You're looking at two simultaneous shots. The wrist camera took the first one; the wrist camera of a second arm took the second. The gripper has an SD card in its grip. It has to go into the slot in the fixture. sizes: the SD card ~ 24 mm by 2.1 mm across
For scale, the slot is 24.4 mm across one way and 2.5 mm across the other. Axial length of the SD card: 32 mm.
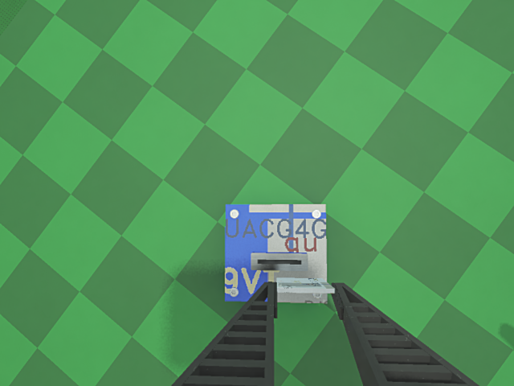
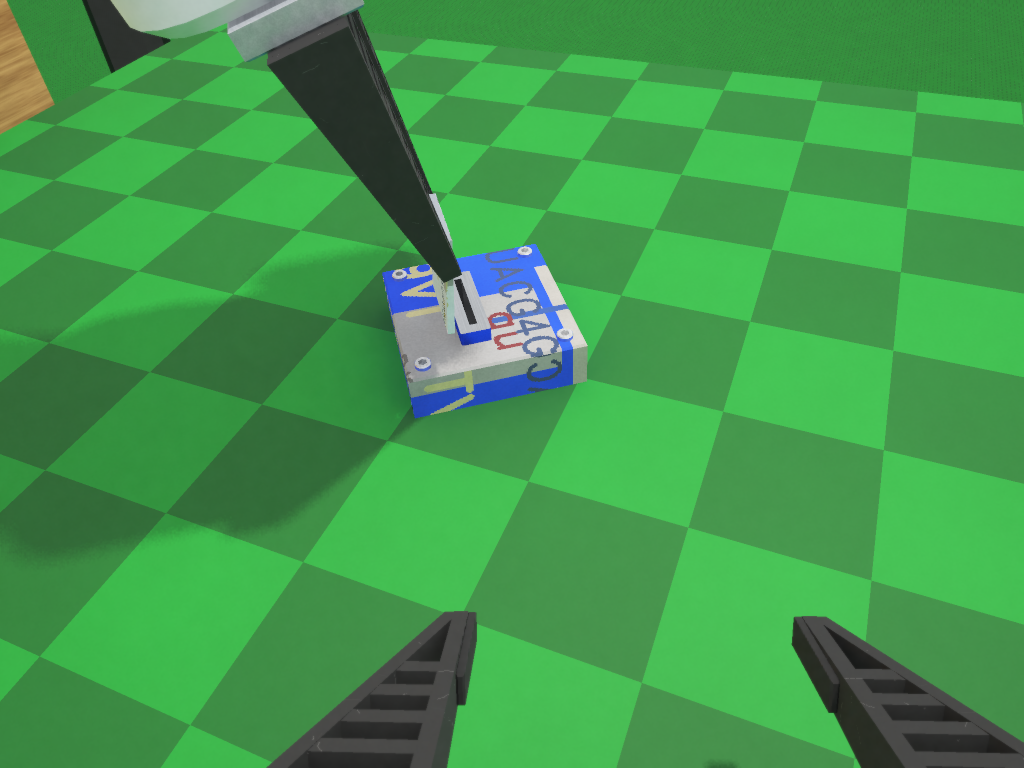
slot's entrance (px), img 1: (279, 261)
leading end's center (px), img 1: (299, 280)
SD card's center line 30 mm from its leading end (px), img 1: (305, 289)
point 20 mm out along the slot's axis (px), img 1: (278, 268)
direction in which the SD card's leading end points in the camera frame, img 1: [0.05, 0.15, 0.99]
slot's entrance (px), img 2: (465, 300)
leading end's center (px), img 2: (443, 308)
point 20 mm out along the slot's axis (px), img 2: (459, 247)
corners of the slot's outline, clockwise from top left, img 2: (453, 279), (461, 278), (477, 323), (469, 324)
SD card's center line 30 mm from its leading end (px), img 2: (440, 222)
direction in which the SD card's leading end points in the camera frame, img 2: [-0.03, 0.72, 0.70]
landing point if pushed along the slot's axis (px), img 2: (446, 326)
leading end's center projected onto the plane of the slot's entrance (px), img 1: (298, 277)

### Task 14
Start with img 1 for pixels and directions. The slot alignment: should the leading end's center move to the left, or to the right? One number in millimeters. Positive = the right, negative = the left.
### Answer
-11

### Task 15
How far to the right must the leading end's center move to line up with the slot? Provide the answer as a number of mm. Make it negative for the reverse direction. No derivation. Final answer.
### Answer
-11

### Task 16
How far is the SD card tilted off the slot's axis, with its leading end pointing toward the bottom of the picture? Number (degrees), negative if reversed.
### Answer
4

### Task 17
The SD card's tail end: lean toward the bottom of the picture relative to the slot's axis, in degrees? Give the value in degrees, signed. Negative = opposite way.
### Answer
-4

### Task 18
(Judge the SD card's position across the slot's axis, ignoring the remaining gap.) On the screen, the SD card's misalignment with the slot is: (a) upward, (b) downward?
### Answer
(b) downward

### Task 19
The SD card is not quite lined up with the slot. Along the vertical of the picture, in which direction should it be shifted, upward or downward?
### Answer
Upward

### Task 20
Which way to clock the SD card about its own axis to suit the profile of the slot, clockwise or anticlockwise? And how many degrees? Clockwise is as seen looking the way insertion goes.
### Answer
0 deg

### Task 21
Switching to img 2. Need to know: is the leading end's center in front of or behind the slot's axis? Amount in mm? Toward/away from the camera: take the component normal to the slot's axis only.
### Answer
in front, 12 mm

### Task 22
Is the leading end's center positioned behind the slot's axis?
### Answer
no

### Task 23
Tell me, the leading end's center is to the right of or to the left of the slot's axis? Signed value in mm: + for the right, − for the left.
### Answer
-7

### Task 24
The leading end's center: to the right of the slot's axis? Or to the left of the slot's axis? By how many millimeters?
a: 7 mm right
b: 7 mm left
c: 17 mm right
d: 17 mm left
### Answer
b
